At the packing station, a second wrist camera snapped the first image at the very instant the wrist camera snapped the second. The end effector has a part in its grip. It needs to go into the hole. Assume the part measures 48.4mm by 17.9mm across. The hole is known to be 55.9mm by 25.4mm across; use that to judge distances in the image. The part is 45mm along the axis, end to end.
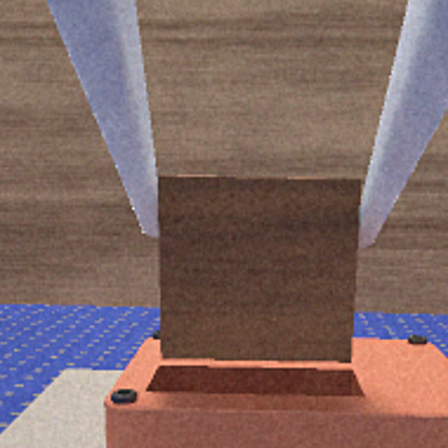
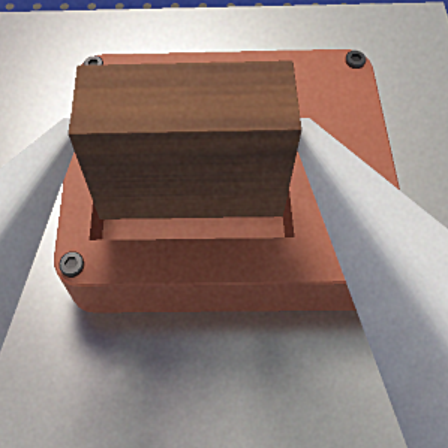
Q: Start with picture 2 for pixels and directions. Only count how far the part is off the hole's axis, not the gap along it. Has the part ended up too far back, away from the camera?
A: No
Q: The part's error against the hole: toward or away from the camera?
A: Toward
